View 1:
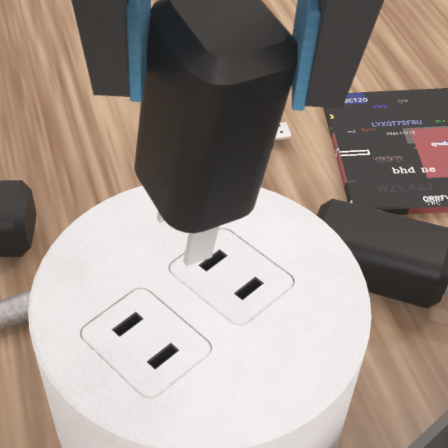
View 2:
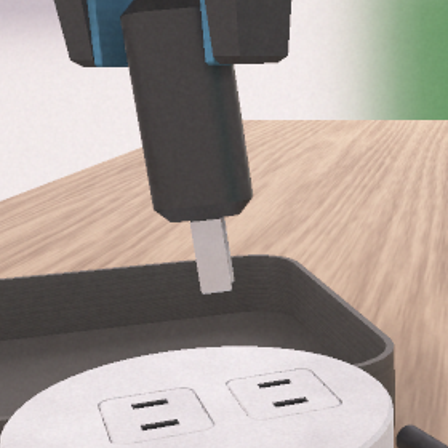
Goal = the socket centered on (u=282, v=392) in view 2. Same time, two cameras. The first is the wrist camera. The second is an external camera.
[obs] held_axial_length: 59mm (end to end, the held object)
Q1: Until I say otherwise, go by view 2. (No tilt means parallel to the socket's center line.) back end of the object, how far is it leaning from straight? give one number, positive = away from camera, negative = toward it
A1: +7°
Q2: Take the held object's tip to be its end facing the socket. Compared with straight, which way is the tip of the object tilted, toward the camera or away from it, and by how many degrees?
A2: Toward the camera, 7°
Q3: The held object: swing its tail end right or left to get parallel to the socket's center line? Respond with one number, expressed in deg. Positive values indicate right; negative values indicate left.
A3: +4
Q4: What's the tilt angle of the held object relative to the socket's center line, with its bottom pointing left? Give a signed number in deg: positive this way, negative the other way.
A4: -4
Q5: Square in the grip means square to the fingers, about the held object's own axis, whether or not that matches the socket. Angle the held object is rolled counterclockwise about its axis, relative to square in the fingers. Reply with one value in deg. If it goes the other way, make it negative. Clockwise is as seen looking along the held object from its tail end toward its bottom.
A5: +32
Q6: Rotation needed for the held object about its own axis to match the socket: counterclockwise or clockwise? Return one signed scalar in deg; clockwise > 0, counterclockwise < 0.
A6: -16
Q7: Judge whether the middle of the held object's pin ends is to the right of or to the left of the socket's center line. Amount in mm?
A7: Left, 12 mm
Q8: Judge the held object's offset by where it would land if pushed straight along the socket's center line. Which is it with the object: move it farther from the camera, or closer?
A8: Move it farther from the camera, 3 mm.
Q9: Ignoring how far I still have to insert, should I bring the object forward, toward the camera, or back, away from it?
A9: I should bring it back.
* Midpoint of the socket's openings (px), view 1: (145, 339)
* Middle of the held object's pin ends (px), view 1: (183, 238)
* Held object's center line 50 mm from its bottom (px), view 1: (219, 59)
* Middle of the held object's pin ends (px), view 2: (218, 287)
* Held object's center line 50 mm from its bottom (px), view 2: (180, 47)
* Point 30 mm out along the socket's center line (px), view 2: (274, 267)
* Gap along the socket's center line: 27 mm
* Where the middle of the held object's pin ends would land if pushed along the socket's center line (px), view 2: (228, 401)
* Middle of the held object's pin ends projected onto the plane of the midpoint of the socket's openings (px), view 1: (184, 311)
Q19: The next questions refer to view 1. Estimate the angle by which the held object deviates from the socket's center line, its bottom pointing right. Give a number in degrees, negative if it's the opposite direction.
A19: -7
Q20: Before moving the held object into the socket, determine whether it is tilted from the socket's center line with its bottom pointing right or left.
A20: Left
